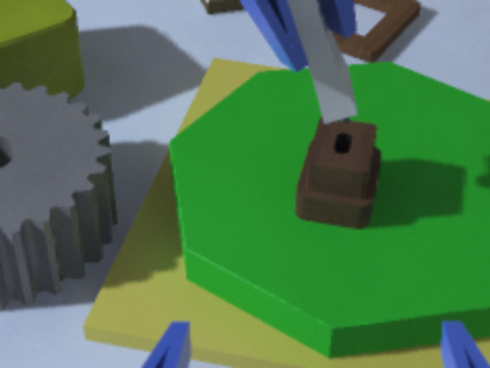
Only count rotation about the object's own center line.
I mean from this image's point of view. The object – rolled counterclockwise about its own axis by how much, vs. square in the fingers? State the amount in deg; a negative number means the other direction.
-31
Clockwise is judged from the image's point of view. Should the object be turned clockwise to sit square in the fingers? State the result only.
no
